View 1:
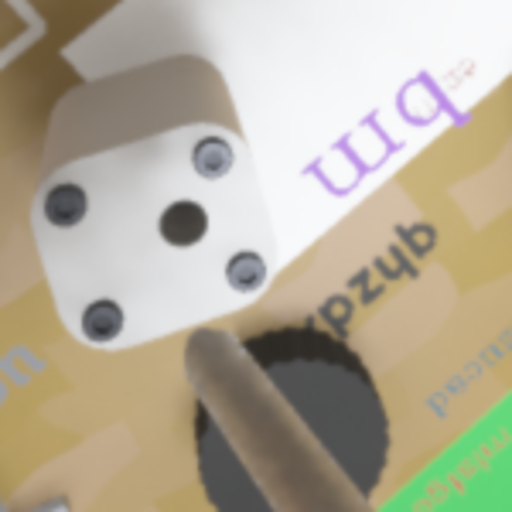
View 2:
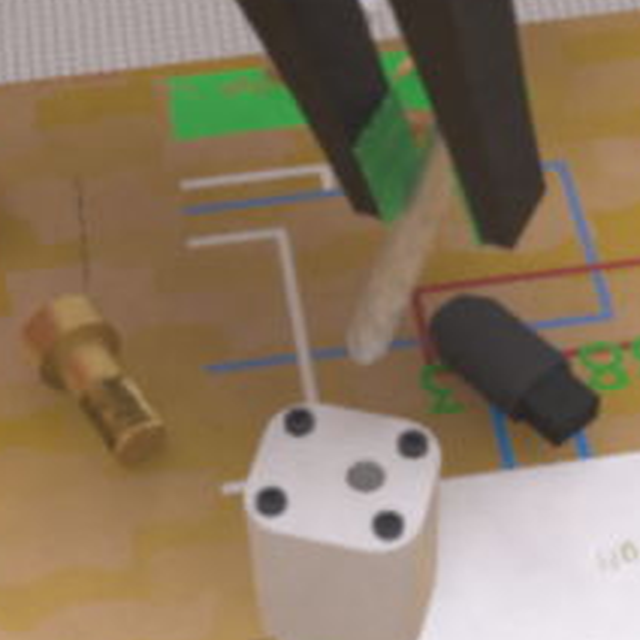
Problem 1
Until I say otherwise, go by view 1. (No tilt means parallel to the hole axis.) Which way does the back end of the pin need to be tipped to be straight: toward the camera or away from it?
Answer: The back end needs to be tipped toward the camera.
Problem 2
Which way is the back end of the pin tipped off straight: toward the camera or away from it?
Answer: The back end is tipped away from the camera.
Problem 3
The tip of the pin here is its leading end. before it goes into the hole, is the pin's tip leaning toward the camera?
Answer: yes
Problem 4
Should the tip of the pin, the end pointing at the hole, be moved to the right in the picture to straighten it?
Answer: Yes
